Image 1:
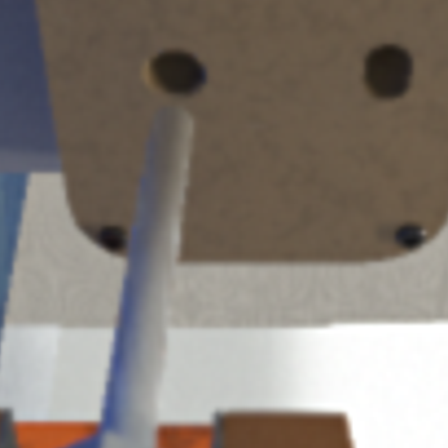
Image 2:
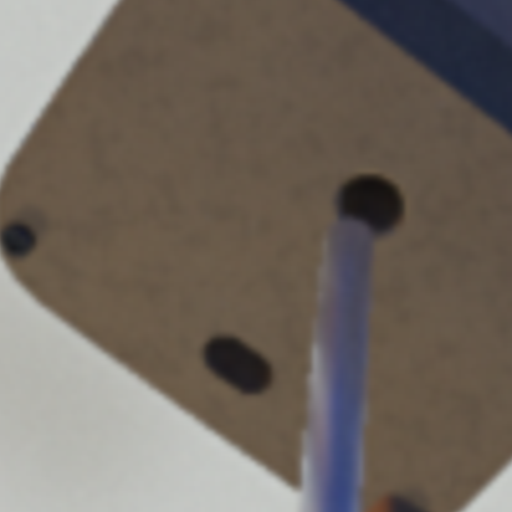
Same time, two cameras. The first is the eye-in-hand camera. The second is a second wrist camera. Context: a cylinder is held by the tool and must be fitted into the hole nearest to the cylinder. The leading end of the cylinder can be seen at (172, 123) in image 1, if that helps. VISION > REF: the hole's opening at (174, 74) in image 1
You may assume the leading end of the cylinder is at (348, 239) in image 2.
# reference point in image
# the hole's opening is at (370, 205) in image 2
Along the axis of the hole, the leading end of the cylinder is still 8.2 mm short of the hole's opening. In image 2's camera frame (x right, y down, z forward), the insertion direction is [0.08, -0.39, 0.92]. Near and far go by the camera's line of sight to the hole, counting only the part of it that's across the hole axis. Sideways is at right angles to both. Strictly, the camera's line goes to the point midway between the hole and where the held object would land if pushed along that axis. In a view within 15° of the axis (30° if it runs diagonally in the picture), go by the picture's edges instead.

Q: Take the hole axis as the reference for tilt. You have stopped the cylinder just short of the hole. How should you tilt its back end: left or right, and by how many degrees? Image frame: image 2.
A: Left, 11°

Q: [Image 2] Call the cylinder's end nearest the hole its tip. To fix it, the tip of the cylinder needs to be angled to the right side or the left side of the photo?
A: It needs to be angled to the right side.

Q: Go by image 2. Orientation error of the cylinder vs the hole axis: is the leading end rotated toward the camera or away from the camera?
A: Toward

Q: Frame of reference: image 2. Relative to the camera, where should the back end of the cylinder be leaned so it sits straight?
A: Toward the camera

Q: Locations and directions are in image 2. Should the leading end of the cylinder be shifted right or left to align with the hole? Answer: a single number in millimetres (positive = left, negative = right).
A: -0.6
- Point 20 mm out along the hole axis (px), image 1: (163, 192)
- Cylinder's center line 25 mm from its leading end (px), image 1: (153, 248)
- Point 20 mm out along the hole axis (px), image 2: (328, 298)
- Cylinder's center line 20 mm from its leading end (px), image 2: (339, 365)
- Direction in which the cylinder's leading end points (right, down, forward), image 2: [-0.08, -0.50, 0.86]
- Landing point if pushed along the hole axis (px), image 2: (365, 204)
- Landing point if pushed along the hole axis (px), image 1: (176, 78)

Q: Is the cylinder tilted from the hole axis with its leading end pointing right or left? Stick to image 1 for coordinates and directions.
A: Right

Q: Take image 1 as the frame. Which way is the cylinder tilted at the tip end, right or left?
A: Right
